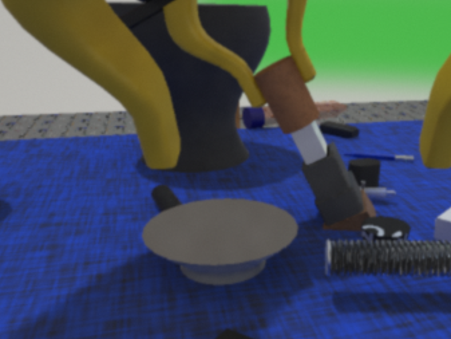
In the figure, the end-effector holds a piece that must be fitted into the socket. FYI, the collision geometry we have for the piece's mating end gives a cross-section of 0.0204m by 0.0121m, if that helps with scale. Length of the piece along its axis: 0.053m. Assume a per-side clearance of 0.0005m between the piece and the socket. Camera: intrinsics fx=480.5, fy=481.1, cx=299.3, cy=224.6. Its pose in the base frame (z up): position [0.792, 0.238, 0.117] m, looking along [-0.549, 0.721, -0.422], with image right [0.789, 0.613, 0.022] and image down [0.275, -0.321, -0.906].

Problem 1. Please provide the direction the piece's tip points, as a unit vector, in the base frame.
[0.36, 0.30, -0.88]
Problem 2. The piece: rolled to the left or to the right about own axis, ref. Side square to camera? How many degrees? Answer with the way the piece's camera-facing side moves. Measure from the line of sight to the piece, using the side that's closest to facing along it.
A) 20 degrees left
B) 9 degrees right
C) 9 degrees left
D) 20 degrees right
C
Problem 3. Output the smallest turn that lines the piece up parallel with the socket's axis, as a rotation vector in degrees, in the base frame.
[-2, -1, -1]
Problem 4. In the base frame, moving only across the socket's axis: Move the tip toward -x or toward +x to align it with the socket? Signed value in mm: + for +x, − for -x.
-1.2
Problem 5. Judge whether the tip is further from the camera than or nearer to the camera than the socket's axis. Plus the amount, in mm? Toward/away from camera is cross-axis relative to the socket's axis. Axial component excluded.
Unclear from this view: somewhere between 7.0 mm nearer and 6.0 mm further. I'd look again from closer, or from another side.
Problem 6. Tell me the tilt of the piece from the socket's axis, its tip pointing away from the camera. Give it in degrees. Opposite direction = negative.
2
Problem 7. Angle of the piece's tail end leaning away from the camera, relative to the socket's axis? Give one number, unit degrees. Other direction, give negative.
-2
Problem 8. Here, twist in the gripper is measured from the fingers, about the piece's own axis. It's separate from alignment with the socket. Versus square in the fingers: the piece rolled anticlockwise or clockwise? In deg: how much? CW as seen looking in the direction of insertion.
Clockwise, 5 degrees
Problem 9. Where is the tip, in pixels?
(317, 154)
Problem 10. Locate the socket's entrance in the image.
(317, 155)
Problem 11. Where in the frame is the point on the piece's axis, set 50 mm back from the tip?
(275, 72)
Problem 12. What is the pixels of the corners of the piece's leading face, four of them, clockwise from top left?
(308, 153), (326, 145), (326, 156), (307, 165)
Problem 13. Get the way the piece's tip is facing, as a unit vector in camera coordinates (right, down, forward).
[0.45, 0.80, 0.39]
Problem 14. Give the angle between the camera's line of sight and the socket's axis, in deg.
76 degrees
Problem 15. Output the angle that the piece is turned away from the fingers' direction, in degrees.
2 degrees
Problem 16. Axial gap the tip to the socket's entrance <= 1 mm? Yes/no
Yes
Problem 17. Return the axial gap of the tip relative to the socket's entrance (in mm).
0.9 mm
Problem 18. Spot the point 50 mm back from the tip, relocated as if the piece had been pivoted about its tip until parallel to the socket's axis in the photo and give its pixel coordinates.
(276, 71)
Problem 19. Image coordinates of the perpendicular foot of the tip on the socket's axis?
(317, 153)
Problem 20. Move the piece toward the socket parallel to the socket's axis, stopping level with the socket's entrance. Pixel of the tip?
(317, 156)
